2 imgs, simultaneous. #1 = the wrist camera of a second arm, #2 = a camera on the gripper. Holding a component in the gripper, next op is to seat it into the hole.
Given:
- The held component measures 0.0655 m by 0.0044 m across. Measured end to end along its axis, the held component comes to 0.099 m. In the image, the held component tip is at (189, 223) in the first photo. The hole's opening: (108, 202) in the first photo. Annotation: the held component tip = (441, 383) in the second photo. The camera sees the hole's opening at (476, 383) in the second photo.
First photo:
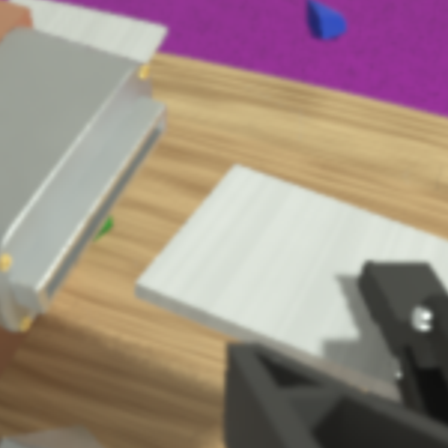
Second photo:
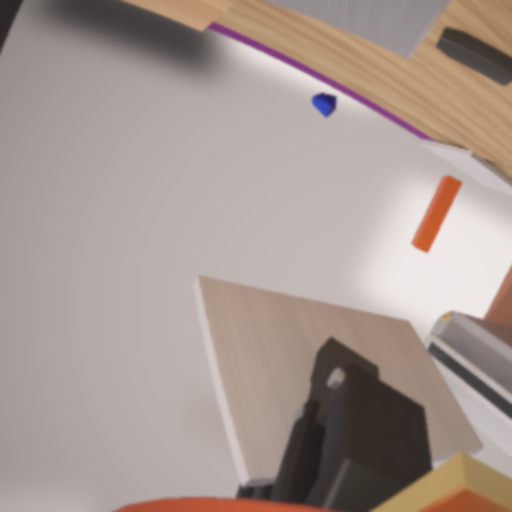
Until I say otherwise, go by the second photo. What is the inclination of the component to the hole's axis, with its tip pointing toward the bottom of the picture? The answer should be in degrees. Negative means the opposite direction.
0.0
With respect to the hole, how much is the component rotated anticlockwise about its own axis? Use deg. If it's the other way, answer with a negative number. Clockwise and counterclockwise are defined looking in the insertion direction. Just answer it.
-19.2
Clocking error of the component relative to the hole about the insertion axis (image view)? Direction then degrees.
CW 19.2 deg
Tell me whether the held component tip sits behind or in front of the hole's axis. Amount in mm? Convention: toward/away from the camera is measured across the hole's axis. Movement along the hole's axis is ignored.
2.7 mm behind
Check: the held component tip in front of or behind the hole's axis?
behind
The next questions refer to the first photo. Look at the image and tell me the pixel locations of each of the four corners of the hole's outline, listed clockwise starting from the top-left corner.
(162, 117), (162, 130), (48, 300), (45, 288)
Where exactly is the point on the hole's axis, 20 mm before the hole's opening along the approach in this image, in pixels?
(173, 227)
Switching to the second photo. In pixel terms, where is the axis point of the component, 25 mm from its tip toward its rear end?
(402, 381)
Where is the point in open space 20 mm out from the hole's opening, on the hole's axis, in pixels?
(452, 382)
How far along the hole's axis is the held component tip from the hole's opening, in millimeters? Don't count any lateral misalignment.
23.9 mm
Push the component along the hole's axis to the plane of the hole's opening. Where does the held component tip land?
(471, 384)
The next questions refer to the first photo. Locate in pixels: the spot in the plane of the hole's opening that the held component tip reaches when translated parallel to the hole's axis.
(112, 193)
